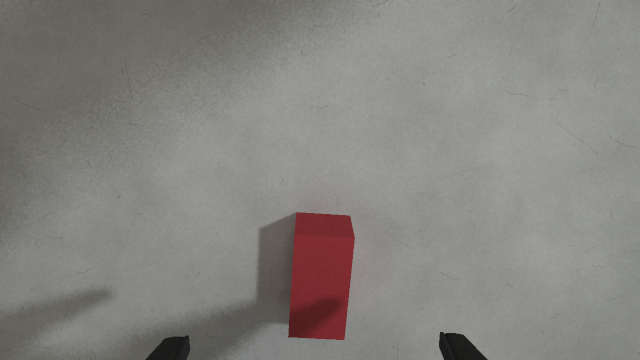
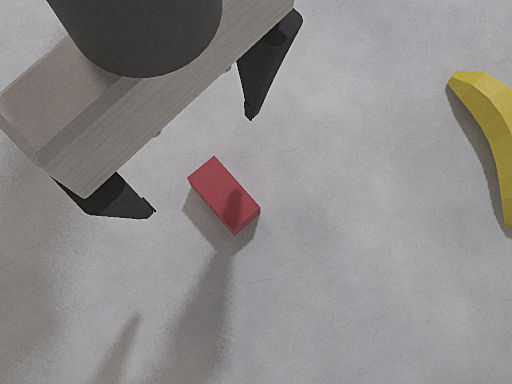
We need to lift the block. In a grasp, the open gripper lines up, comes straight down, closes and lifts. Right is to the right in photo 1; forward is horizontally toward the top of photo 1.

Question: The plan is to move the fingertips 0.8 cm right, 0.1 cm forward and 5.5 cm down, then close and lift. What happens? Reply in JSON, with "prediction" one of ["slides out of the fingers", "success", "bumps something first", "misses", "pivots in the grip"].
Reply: {"prediction": "success"}

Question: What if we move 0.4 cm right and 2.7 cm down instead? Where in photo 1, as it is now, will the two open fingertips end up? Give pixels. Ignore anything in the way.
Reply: [220, 291] and [429, 289]

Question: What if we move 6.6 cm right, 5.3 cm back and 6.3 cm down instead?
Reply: [384, 353] and [541, 351]

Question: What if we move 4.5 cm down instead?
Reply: [219, 266] and [408, 264]

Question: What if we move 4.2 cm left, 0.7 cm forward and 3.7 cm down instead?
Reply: [93, 259] and [294, 257]
